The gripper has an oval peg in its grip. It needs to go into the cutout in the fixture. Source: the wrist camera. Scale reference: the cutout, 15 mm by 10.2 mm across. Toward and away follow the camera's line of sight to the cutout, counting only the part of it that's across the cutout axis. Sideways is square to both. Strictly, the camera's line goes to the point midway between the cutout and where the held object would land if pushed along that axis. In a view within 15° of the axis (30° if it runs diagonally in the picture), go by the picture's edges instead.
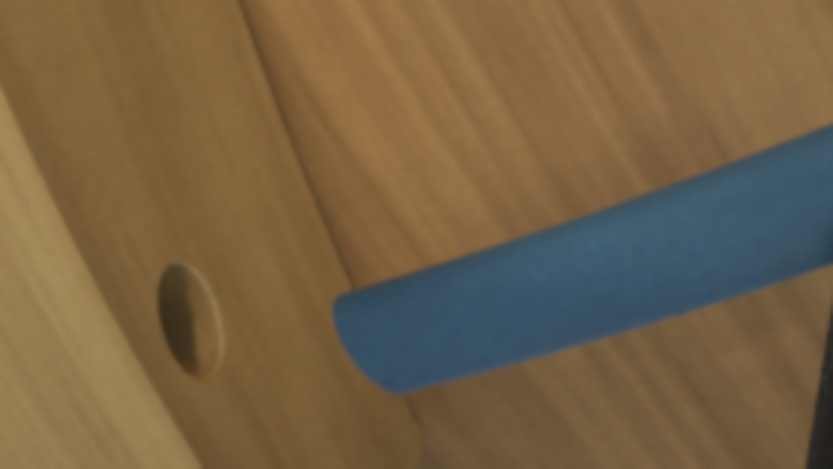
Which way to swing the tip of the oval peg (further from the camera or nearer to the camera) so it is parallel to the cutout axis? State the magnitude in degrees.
14.8° nearer
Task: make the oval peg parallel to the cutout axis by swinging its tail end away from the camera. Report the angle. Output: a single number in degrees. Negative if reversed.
14.8
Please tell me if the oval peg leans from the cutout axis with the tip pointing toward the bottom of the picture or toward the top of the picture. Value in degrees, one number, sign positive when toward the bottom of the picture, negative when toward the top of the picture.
14.9
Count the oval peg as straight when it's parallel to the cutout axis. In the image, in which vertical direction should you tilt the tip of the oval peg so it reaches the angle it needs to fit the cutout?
Up
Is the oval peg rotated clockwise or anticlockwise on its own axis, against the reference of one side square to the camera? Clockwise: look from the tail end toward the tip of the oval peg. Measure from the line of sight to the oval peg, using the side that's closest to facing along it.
Anticlockwise
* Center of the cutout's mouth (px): [191, 321]
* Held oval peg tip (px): [370, 344]
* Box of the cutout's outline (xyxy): [160, 264, 221, 377]
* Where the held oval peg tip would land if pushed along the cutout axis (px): [188, 325]
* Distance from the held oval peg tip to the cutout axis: 0.1 cm
